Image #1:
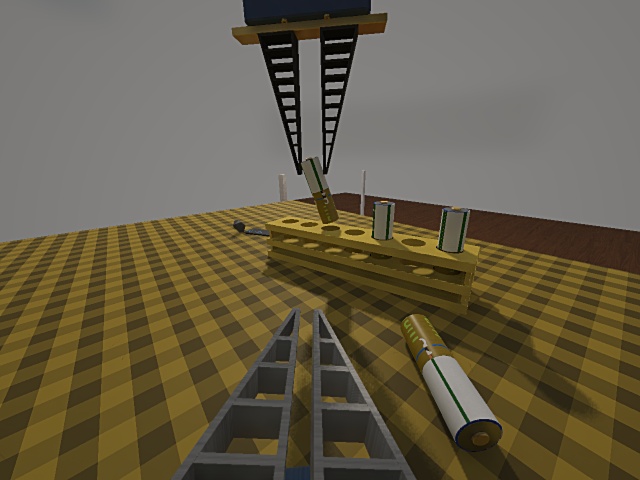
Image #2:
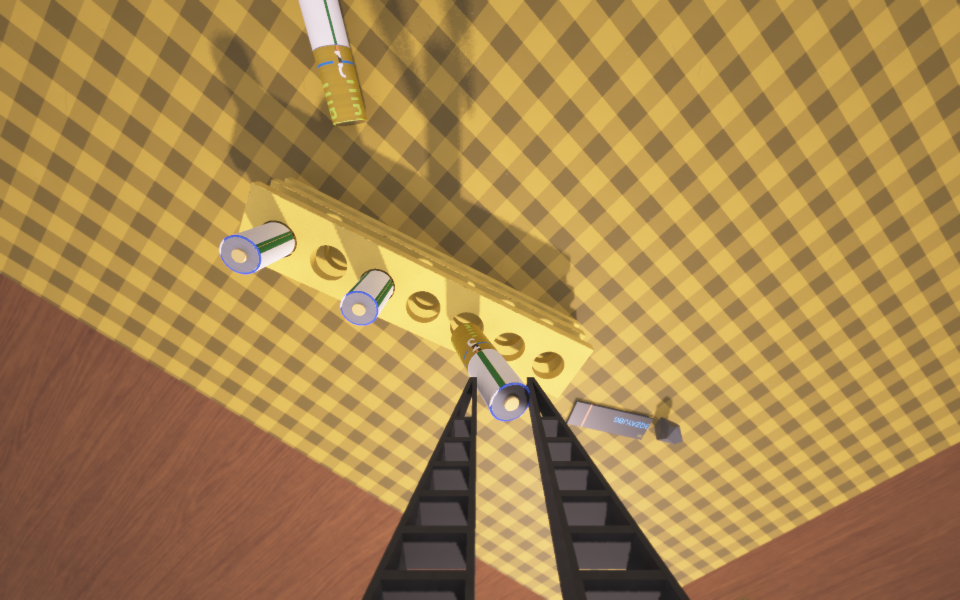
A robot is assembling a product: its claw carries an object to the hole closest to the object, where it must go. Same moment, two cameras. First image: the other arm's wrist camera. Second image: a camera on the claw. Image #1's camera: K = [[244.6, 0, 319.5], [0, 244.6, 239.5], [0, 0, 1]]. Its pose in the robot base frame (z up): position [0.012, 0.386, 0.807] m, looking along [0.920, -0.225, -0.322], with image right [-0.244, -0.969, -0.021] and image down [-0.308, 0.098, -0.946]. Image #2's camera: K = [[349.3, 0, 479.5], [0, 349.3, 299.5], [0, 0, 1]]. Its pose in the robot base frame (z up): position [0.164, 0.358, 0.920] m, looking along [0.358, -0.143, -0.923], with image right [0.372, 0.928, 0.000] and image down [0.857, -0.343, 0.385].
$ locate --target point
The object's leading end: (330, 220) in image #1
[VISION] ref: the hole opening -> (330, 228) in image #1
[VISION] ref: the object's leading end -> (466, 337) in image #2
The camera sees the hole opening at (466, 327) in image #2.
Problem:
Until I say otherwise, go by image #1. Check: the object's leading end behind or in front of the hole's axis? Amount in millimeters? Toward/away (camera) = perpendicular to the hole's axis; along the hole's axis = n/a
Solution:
2.4 mm behind
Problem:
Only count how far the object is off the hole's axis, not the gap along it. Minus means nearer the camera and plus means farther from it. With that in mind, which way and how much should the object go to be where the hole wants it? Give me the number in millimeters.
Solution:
-2.4 mm
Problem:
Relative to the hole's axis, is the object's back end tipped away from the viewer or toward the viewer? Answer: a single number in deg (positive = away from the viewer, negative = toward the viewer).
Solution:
-1.6
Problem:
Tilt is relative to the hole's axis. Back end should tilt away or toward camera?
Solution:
away
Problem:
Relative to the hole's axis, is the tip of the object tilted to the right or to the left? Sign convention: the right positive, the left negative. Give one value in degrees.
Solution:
18.5
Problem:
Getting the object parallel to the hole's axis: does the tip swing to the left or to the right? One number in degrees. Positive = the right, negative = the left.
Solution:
-18.5
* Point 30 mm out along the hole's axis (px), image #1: (330, 199)
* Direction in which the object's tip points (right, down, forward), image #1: [0.34, 0.89, 0.32]
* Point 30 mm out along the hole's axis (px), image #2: (464, 354)
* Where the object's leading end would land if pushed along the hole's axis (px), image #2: (466, 331)
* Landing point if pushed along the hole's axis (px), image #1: (330, 227)
